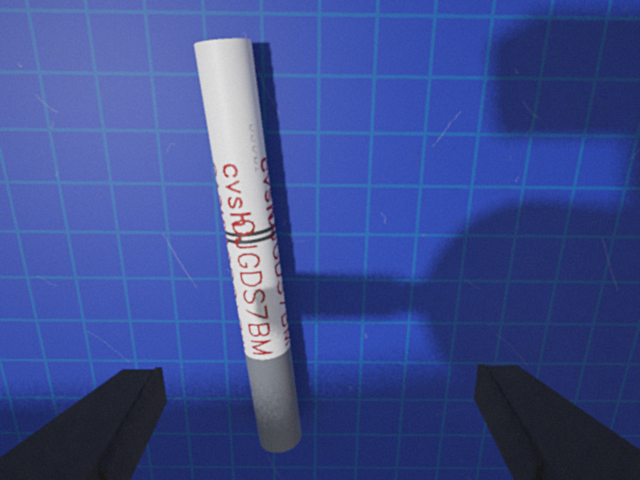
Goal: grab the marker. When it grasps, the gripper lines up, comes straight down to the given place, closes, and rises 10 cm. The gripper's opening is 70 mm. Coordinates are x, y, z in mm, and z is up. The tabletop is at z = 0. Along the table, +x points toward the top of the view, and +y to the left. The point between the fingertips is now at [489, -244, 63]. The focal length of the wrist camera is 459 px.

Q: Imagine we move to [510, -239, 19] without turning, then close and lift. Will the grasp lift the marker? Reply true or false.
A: false
